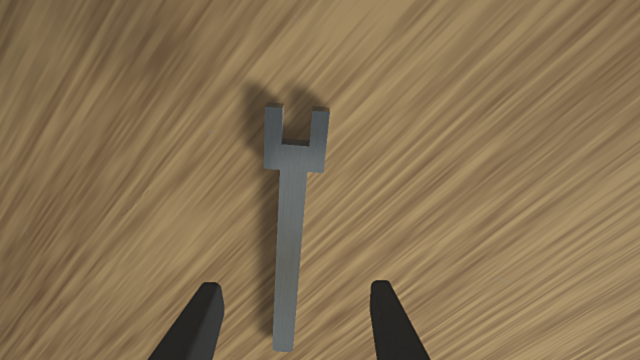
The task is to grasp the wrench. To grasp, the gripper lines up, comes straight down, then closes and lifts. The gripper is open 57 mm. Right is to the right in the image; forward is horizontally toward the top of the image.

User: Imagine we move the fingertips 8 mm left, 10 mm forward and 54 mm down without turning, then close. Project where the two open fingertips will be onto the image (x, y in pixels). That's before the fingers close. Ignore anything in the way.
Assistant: (228, 203) and (341, 202)

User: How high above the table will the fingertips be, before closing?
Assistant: 8 mm

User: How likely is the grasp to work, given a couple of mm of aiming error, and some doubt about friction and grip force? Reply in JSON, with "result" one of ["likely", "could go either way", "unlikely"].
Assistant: {"result": "could go either way"}
